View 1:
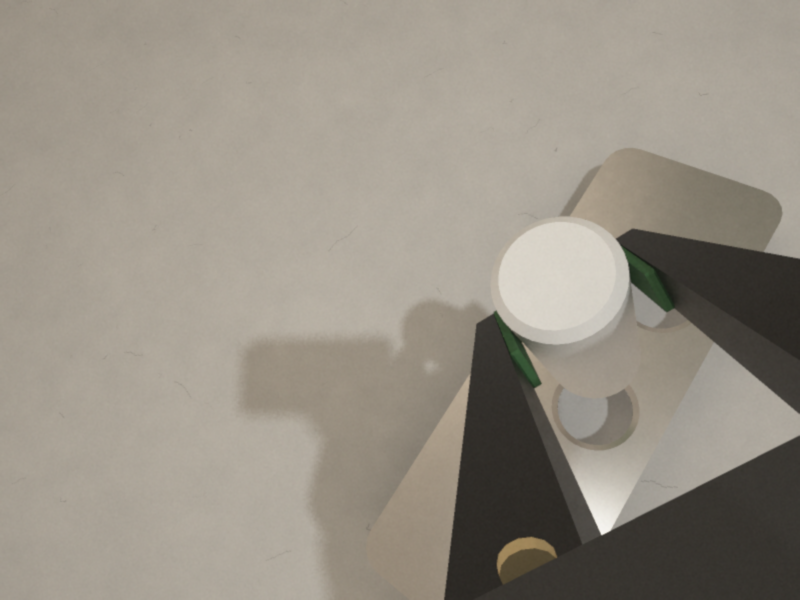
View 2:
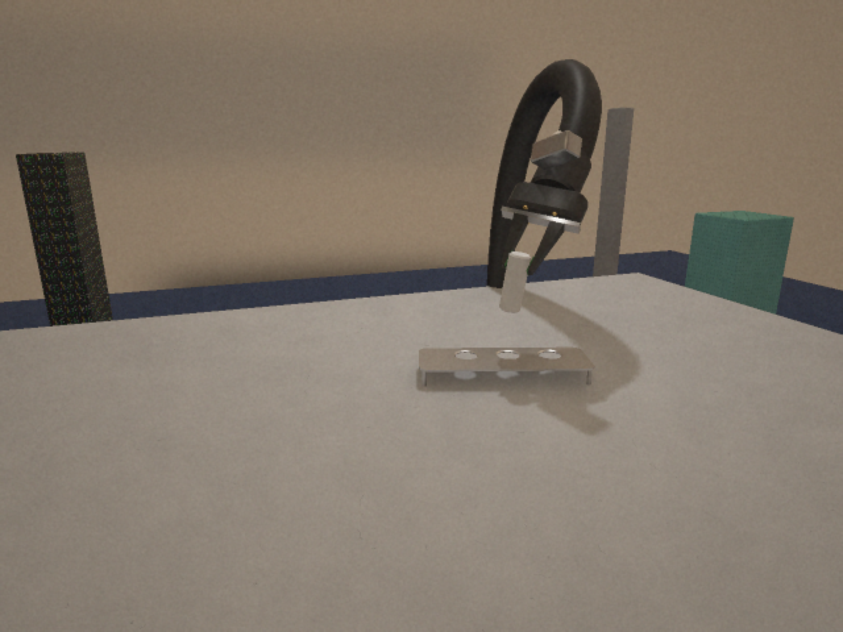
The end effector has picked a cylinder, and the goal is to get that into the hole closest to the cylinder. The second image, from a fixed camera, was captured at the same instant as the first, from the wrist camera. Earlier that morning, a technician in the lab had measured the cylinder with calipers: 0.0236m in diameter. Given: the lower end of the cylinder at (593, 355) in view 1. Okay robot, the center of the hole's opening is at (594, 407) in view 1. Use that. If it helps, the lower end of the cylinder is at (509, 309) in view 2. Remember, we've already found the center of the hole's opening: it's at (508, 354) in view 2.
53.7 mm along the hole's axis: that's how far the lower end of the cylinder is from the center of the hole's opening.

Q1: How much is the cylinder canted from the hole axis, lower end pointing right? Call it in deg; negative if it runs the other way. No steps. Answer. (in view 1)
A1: +7
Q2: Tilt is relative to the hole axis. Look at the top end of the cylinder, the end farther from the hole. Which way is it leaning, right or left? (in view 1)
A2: Left
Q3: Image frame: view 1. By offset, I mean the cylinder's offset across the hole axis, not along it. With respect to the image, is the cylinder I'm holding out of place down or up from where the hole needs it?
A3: up
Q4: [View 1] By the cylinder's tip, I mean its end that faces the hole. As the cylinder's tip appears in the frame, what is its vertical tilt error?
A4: Tip tilted up
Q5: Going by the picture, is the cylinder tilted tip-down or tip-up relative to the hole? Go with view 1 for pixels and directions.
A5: tip-up
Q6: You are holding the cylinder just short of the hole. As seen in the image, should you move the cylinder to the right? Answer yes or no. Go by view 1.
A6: Yes
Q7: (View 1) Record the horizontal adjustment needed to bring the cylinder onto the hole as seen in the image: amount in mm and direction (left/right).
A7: 0.8 mm right
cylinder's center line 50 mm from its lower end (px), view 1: (566, 299)
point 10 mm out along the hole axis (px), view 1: (595, 401)
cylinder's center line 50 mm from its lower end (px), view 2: (517, 266)
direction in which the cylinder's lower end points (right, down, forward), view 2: [-0.13, 0.93, 0.34]
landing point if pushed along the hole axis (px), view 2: (507, 355)
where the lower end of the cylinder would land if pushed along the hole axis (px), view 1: (591, 401)
